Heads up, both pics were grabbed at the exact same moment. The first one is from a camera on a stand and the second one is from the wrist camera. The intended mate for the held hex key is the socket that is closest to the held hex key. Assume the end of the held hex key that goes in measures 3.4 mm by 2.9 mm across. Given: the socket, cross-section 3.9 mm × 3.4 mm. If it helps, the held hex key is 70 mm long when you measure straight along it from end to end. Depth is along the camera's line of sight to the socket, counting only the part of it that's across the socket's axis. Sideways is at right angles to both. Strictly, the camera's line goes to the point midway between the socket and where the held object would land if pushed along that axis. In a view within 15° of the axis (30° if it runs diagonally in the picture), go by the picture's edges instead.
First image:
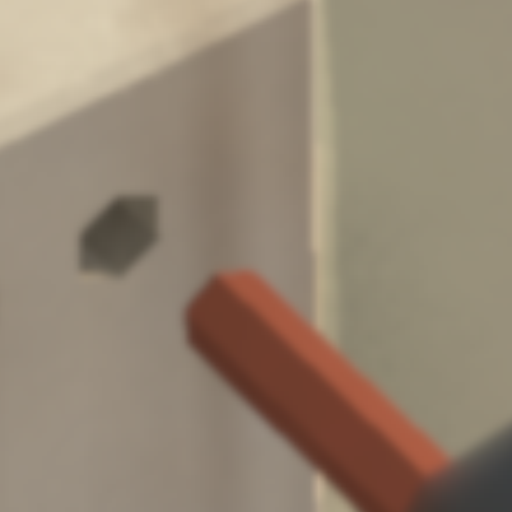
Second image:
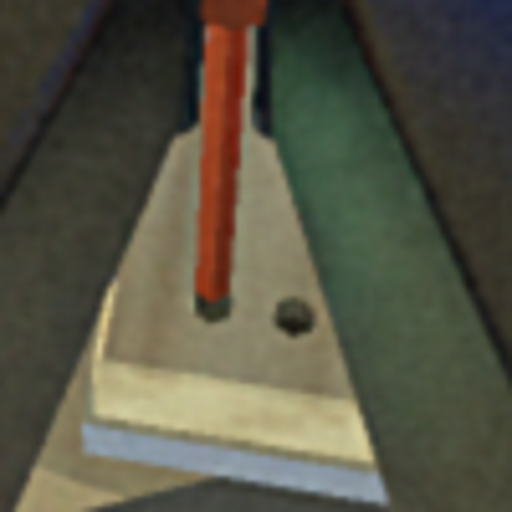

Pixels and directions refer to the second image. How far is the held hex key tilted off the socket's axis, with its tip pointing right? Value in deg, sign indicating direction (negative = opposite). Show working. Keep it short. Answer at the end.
Tip at [212, 284]
30 mm back along its center line: [225, 71]
If it were straight, that would be at [221, 92]
The difference has a component of 3.5 px right
At about 14.14 px/mm, that's 3.5 / 14.14 = 0.2 mm
Its rear end leans asin(0.2 / 30) = 0° that way
=> 0
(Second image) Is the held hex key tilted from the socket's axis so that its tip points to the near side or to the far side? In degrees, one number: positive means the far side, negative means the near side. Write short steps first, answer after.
Tip at [212, 284]
30 mm back along its center line: [225, 71]
If it were straight, that would be at [221, 92]
The difference has a component of 21.0 px to the far side
At about 12.12 px/mm, that's 21.0 / 12.12 = 1.7 mm
Its rear end leans asin(1.7 / 30) = 3° that way, so its tip points to the near side
=> -3
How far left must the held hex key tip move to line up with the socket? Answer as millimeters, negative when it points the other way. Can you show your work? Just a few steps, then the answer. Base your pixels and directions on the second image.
Tip at [212, 284], socket at [212, 303]
Gap along the axis ≈ 5.7 mm
Pushed straight in, it lands at [211, 315]
Its miss has a component of 0.5 px left
Scale that way ≈ 11.77 px/mm
Offset = 0.5 / 11.77 = 0.0 mm
=> 0.0
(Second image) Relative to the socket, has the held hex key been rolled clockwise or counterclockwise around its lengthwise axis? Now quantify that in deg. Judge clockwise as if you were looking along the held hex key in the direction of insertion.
counterclockwise, 6°
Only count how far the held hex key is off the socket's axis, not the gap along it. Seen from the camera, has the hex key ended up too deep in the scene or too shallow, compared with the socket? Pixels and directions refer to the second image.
Too shallow
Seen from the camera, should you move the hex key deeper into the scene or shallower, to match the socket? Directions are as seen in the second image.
Deeper
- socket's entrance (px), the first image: [119, 237]
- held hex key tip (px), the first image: [216, 303]
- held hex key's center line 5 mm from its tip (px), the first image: [305, 390]
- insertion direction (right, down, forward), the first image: [-0.60, -0.47, 0.65]
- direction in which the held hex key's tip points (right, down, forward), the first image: [-0.60, -0.52, 0.61]
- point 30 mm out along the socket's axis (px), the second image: [220, 121]
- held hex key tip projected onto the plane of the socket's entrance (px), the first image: [116, 214]
